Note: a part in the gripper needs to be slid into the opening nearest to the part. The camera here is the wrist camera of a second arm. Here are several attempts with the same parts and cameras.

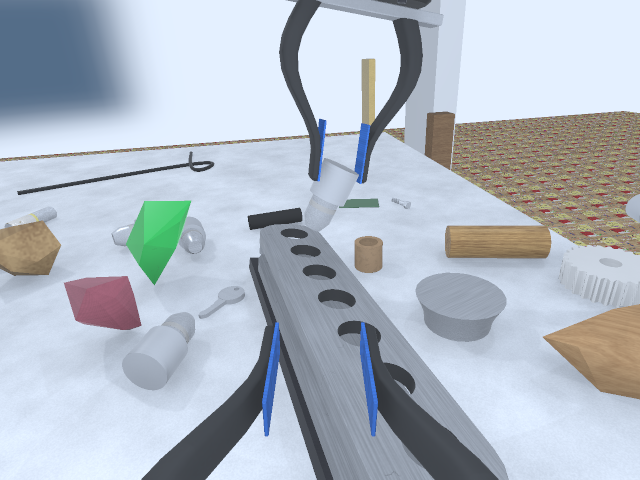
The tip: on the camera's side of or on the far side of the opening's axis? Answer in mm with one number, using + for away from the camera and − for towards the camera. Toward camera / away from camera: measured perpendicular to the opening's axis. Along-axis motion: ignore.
1.0
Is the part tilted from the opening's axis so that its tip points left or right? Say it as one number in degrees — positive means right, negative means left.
-19
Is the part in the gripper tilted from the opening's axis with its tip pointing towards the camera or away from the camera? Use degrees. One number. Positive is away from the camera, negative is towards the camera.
-4
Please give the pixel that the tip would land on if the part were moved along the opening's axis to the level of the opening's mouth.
[310, 250]

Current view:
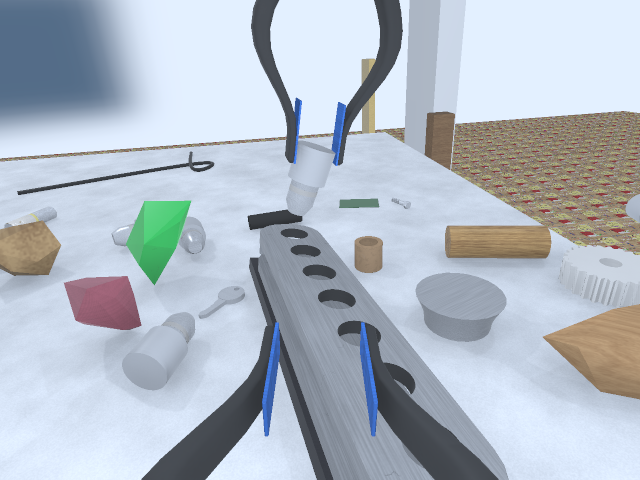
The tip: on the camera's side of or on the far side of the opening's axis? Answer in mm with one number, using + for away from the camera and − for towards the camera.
1.1
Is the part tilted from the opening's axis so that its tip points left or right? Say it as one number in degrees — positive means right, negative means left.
-12
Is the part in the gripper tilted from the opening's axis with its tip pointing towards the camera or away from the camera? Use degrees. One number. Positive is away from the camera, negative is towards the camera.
-1
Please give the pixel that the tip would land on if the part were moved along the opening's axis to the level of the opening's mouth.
[293, 249]

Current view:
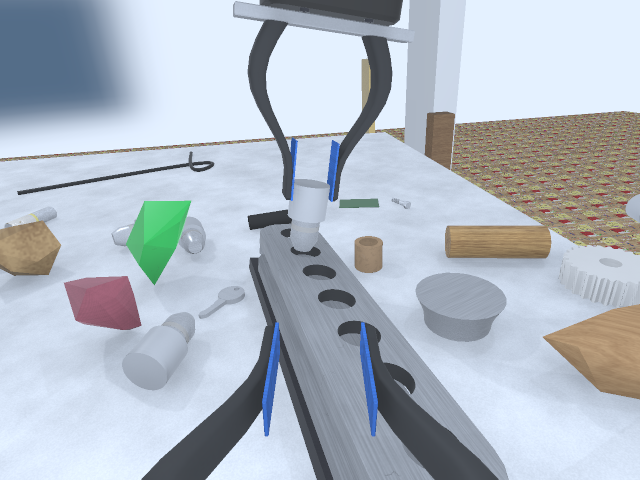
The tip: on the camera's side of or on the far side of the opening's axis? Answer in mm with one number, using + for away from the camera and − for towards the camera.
-3.9
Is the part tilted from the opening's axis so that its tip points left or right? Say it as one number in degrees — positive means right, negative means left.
-2
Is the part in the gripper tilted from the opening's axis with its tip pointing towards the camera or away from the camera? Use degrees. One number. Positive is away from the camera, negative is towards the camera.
-2
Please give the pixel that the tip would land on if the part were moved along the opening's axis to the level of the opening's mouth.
[301, 252]

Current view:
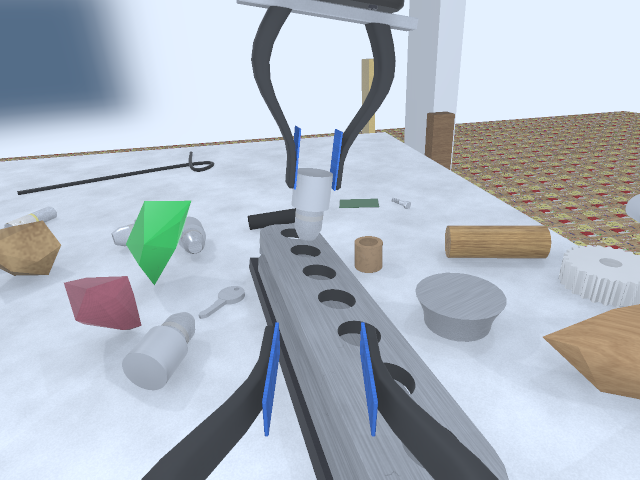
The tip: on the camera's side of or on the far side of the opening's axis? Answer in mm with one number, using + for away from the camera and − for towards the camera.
0.0
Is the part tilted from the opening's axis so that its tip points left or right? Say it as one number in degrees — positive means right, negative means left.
0
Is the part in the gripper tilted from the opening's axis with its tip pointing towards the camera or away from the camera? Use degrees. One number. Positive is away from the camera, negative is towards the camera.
0
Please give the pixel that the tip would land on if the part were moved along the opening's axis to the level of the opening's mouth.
[305, 250]

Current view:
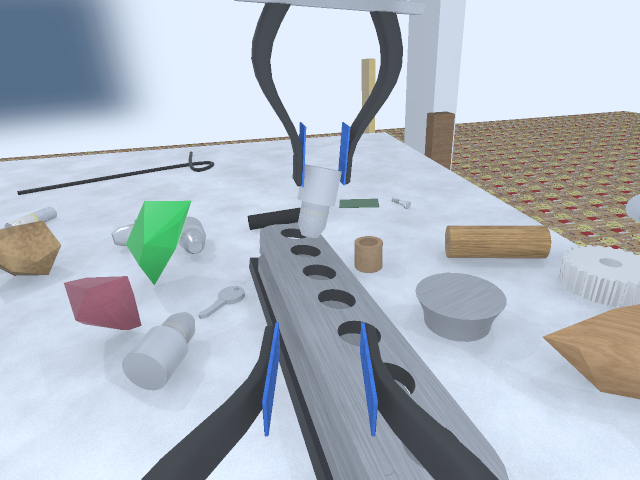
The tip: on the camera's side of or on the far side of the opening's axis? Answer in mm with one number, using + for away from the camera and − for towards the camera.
-6.6
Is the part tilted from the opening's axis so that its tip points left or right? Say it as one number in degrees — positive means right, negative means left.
-5
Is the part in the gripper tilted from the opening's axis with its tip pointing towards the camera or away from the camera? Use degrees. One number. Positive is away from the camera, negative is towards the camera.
-10
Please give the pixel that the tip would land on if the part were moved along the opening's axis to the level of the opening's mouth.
[307, 255]

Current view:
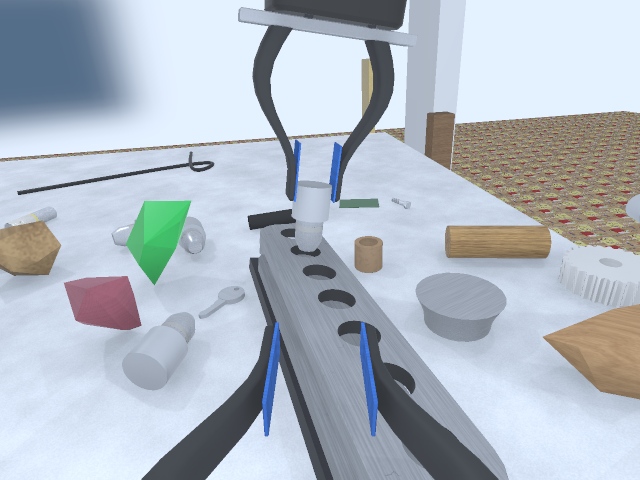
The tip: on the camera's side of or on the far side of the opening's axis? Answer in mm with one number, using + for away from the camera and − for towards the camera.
0.3
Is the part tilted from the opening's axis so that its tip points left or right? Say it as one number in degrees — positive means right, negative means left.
1
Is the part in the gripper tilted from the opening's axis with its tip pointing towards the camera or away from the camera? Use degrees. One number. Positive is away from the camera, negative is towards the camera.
-4
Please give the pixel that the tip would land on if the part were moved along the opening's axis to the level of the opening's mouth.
[307, 250]

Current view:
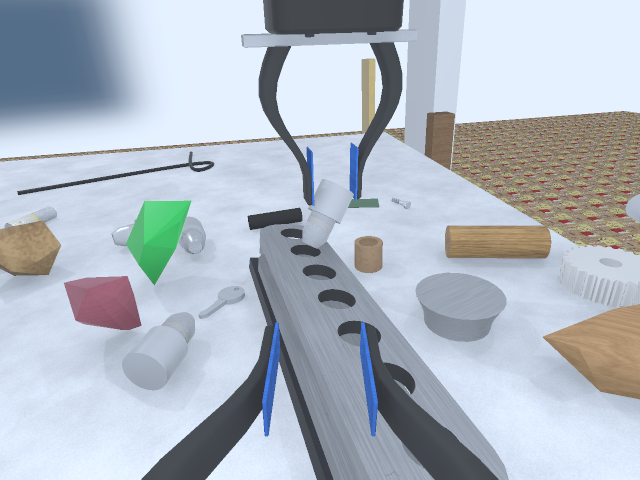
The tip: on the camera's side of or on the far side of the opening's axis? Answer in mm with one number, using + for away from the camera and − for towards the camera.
3.4
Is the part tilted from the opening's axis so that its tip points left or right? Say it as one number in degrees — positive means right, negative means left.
-20
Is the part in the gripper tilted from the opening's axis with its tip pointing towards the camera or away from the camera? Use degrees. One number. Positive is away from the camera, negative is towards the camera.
-22
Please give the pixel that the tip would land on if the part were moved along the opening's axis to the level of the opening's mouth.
[309, 249]
